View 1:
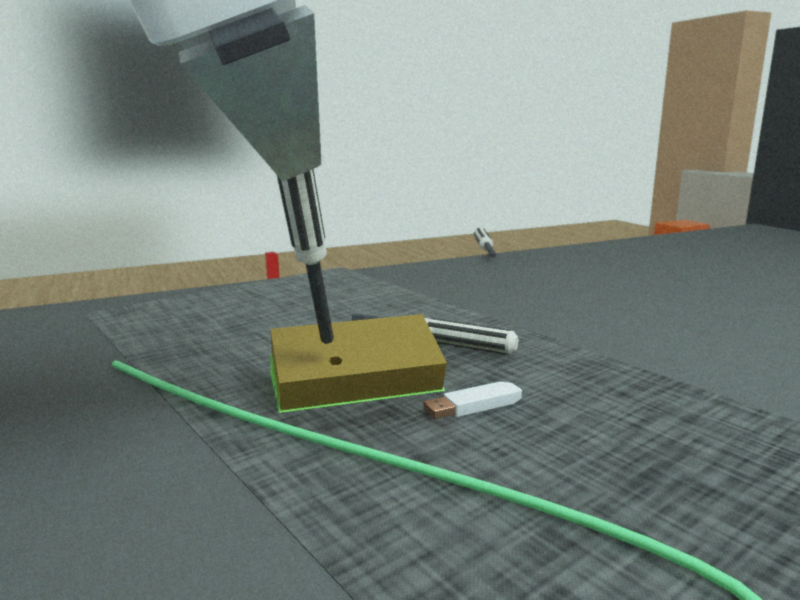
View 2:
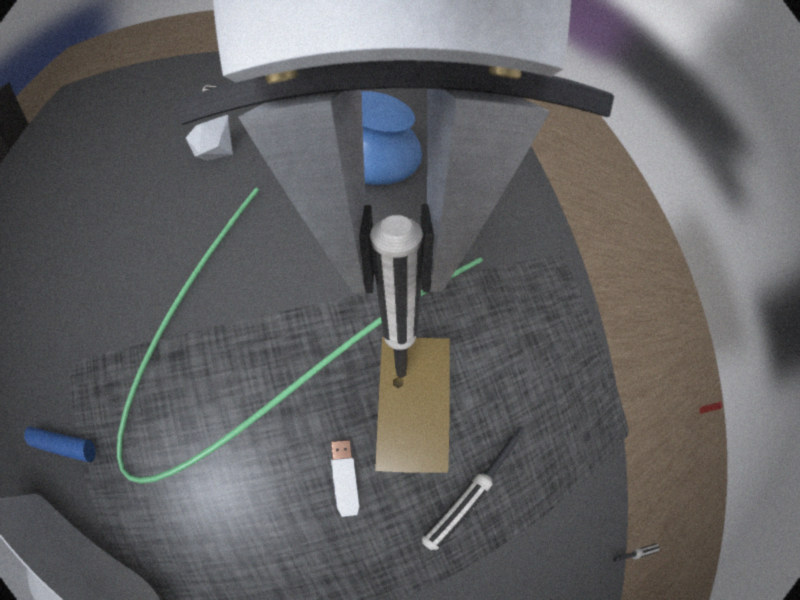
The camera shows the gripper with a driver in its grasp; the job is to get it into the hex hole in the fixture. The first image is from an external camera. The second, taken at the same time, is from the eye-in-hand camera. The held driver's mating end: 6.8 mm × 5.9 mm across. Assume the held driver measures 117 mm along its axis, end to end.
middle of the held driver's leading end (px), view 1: [327, 340]
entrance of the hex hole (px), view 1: [335, 360]
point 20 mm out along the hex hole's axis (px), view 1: [336, 330]
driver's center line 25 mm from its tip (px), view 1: [320, 300]
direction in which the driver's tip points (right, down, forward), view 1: [0.08, 0.80, 0.60]
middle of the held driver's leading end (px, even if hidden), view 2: [401, 373]
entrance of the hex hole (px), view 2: [398, 382]
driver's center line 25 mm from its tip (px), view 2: [400, 357]
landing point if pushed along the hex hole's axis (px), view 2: [401, 376]
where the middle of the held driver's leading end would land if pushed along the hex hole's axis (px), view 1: [327, 359]
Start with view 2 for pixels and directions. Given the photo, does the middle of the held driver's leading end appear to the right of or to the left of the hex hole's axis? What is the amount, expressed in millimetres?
2.1 mm right
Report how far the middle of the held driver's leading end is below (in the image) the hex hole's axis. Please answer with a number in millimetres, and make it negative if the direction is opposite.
-3.9
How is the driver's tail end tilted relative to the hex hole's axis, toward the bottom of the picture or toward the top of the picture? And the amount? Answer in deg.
9° up
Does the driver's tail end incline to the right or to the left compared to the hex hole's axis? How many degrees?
0°
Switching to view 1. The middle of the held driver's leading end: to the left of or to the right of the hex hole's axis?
left
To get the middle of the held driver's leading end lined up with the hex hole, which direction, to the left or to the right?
right
